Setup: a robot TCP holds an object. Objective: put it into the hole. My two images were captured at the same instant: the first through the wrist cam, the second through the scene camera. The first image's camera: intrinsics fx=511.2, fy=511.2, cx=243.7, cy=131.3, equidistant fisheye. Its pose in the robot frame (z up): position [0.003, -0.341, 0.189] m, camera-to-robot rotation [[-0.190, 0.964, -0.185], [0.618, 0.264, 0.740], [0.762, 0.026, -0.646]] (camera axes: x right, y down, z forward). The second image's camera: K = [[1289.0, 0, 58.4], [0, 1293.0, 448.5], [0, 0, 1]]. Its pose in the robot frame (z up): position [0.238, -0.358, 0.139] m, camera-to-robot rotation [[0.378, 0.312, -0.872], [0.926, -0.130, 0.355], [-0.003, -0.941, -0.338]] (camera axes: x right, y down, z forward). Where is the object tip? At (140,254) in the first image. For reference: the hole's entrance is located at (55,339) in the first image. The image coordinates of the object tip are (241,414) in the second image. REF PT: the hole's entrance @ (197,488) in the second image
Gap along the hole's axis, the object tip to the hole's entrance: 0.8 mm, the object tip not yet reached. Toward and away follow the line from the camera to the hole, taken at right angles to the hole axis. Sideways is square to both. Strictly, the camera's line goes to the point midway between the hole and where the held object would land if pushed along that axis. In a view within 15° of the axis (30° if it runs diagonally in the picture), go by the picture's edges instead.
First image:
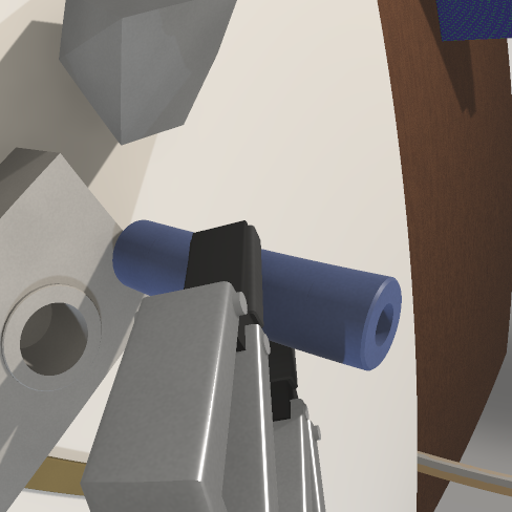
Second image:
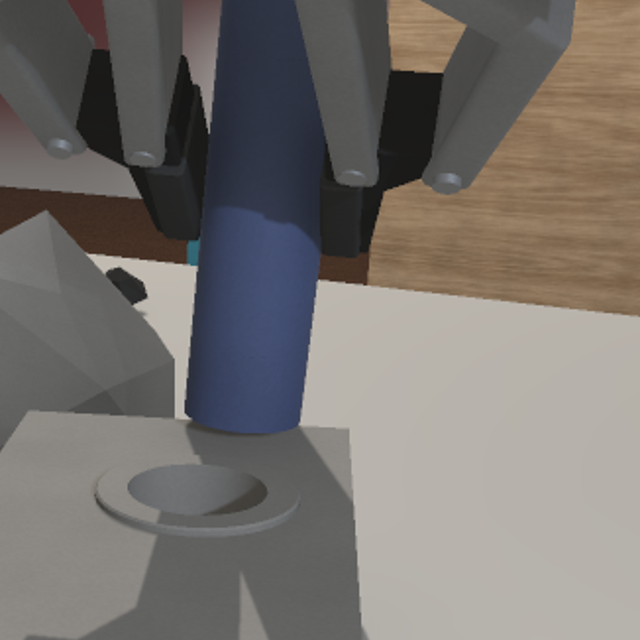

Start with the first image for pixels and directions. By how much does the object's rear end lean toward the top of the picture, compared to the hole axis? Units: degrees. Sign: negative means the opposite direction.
0
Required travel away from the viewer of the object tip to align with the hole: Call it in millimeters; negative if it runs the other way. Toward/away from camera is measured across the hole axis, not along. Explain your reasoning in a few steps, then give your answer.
The first image: tip at (140,254), hole at (55,339)
The second image: tip at (241,414), hole at (197,488)
Let g be the gap along the axis, d the offset away from the first image's camera, and s the offset downward in the first image
s ≈ -37.8 mm
In the first image it looks 7.5 mm out along the axis: 0.59 g + 0.79 d + 0.16 s = 7.5
In the second image it looks 15.5 mm out along the axis: 0.93 g + 0.07 d - 0.36 s = 15.5
Solving: g = 0.8 mm, d = 16.6 mm
Answer: -16.6
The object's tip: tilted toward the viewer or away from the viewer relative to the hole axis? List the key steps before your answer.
Tip at (140,254)
50 mm back along its center line: (260,292)
If it were straight, that would be at (255,288)
The difference has a component of 6.4 px away from the viewer
At about 2.19 px/mm, that's 6.4 / 2.19 = 2.9 mm
Its rear end leans asin(2.9 / 50) = 3° that way, so its tip points toward the viewer
Answer: Toward
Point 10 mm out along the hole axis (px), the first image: (71,351)
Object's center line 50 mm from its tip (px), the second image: (268,167)
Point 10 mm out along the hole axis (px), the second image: (199,435)
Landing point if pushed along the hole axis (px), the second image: (241,418)
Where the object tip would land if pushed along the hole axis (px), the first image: (138,253)
